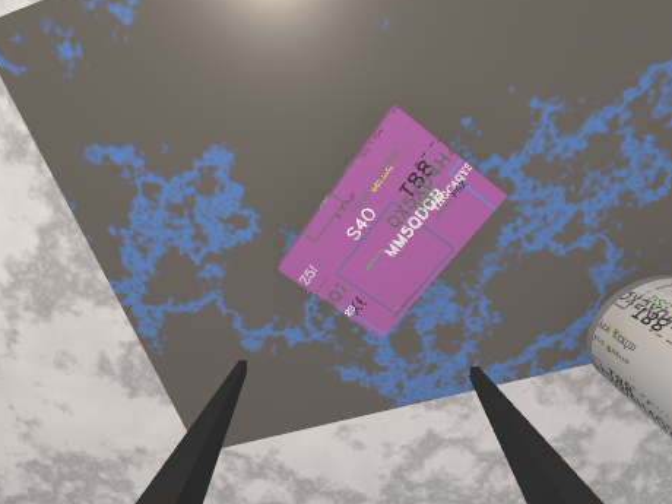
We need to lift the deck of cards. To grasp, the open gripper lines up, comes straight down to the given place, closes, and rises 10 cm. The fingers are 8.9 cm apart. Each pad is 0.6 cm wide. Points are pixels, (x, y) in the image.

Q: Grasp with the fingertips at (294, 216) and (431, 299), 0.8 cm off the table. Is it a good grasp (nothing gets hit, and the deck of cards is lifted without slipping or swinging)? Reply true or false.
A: true
